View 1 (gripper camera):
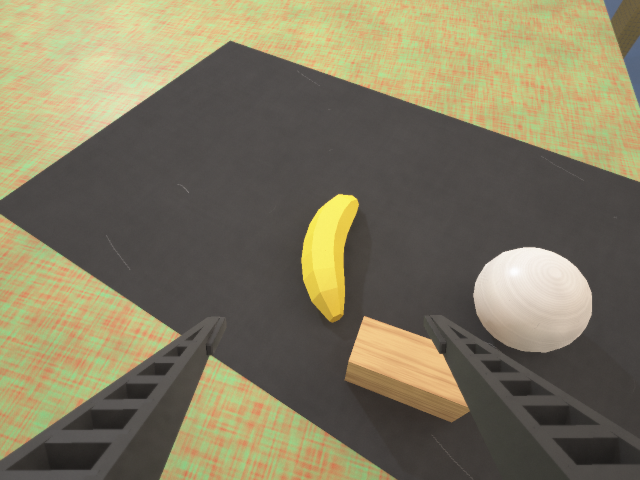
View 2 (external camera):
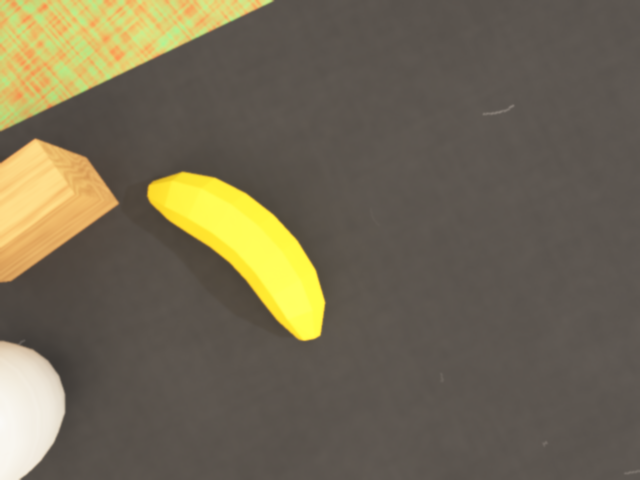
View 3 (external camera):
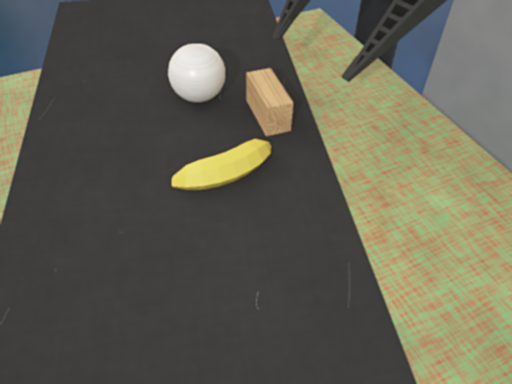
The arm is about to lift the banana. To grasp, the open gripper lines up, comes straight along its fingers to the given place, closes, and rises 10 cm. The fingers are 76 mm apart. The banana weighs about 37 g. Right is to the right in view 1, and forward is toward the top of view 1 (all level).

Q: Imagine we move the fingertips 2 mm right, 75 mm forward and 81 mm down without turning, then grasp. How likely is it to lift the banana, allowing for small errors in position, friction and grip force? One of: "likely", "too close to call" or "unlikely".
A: likely

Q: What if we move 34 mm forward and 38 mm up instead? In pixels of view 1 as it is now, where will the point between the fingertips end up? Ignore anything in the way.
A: (326, 187)

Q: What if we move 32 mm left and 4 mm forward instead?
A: (242, 310)
